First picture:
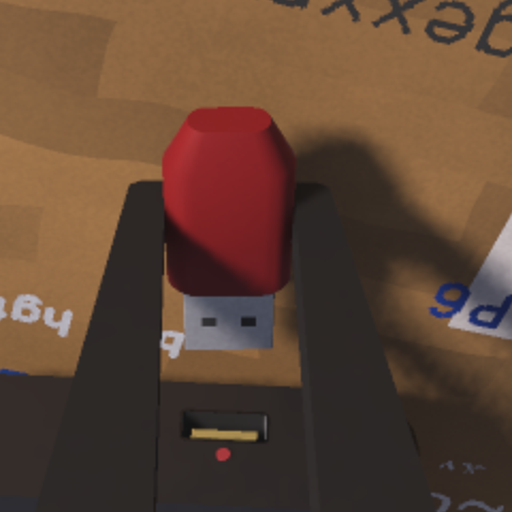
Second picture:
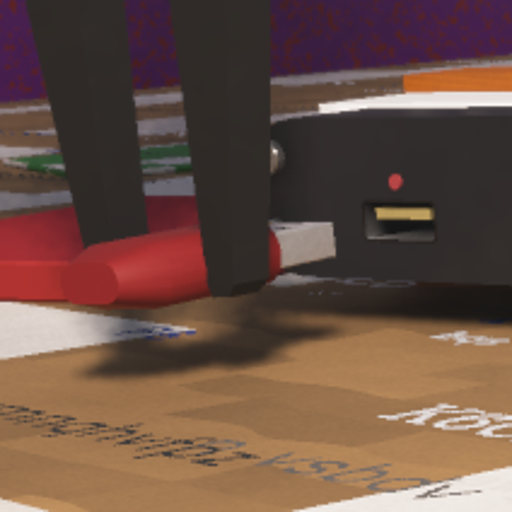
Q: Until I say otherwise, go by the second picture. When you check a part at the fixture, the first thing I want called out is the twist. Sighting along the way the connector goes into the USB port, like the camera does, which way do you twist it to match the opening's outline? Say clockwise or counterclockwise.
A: clockwise

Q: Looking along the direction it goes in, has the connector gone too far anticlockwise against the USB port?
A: Yes

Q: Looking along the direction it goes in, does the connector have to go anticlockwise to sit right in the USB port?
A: No
